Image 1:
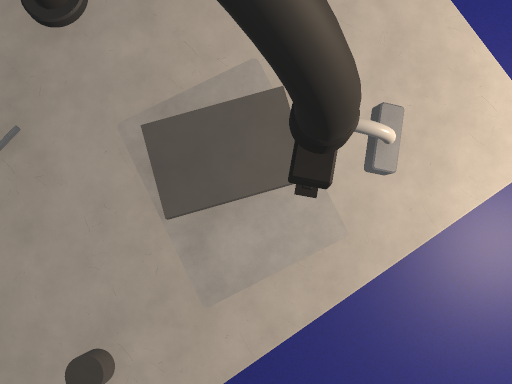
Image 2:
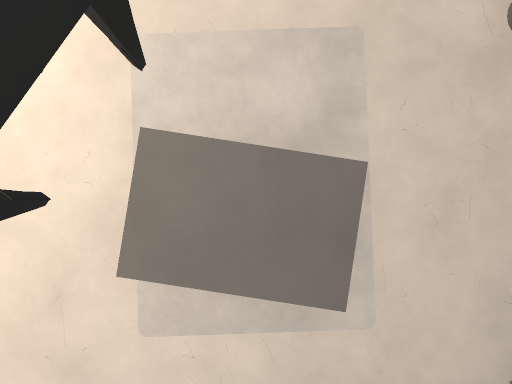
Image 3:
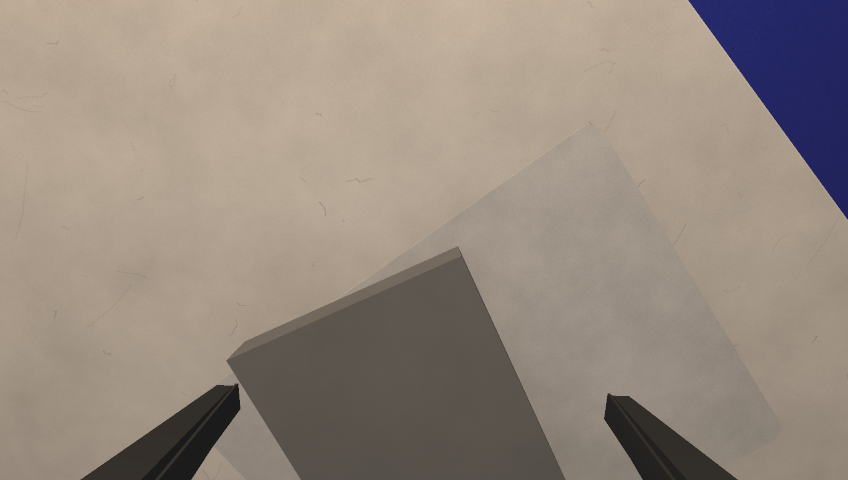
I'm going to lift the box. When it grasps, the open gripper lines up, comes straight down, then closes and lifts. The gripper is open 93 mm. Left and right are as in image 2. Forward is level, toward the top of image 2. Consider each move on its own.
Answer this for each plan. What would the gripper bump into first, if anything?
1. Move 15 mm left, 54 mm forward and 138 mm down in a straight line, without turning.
The table
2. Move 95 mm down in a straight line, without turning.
Nothing
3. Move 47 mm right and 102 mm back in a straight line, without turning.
Nothing
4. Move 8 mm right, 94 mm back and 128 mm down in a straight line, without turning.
The box
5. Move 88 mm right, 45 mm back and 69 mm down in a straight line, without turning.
Nothing
